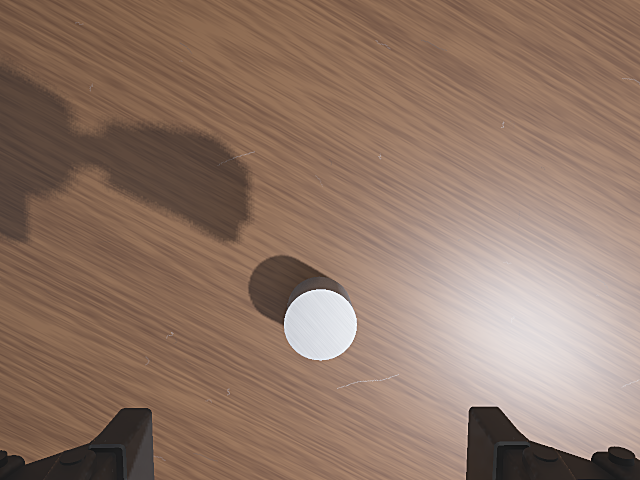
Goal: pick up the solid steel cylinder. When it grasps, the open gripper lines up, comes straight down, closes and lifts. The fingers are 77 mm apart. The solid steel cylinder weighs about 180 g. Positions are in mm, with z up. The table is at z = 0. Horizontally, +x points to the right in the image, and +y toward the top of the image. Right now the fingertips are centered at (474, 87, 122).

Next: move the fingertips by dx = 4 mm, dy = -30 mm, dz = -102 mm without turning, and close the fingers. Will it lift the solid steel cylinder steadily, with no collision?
No.

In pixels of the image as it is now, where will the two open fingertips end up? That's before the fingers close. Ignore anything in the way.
(238, 388) and (402, 387)
